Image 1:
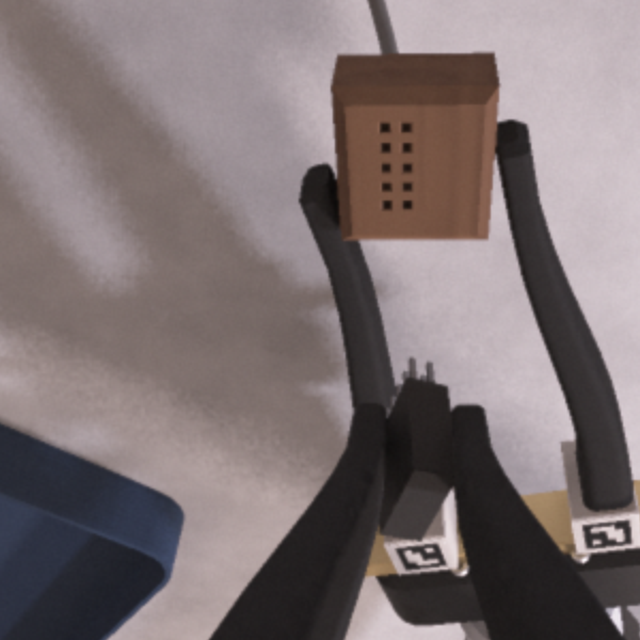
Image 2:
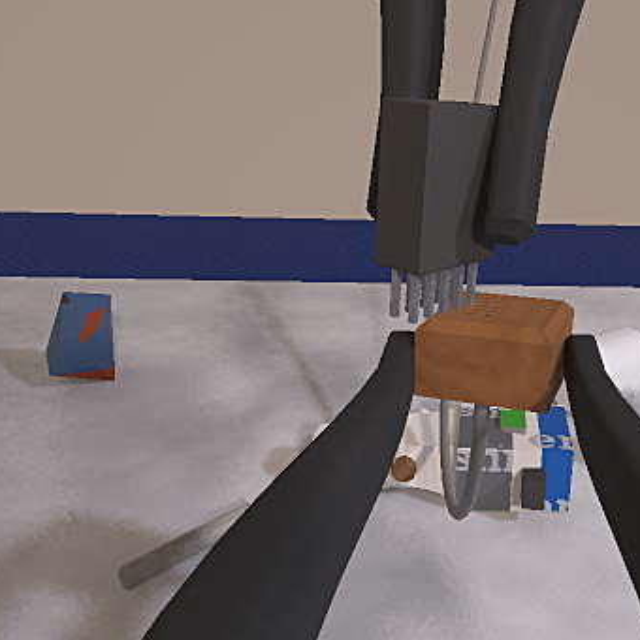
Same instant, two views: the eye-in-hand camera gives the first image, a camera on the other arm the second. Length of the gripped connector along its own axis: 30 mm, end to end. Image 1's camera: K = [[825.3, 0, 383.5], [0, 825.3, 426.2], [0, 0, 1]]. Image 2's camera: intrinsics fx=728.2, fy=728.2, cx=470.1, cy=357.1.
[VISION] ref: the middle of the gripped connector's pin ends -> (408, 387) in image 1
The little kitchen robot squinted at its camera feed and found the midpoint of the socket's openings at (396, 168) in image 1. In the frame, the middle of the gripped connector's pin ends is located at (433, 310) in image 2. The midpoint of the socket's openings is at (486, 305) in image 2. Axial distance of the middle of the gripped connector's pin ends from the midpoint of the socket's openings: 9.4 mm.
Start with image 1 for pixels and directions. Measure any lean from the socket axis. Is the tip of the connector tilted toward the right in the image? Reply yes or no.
no

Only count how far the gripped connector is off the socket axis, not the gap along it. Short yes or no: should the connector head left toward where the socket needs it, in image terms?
Yes

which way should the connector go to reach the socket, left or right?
left

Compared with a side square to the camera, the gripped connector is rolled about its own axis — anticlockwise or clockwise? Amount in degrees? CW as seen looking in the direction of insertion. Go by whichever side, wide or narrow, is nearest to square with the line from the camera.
22° clockwise

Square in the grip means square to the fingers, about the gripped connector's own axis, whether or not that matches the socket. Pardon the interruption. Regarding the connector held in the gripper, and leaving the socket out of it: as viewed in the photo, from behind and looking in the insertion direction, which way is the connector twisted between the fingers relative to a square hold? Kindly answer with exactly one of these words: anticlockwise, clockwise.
clockwise

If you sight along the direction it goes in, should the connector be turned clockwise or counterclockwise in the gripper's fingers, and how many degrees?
Counterclockwise, 19 degrees

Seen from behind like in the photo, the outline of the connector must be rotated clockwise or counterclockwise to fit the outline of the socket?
counterclockwise

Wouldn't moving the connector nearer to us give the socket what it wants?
Yes

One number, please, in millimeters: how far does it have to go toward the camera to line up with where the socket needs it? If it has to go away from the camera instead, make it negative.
+41.0 mm
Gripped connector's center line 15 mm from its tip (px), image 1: (412, 443)
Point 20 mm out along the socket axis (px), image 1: (392, 230)
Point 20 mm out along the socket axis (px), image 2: (490, 208)
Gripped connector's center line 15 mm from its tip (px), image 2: (440, 211)
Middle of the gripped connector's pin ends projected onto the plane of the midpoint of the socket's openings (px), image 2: (432, 368)
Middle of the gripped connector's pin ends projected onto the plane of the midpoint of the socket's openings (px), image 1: (409, 357)
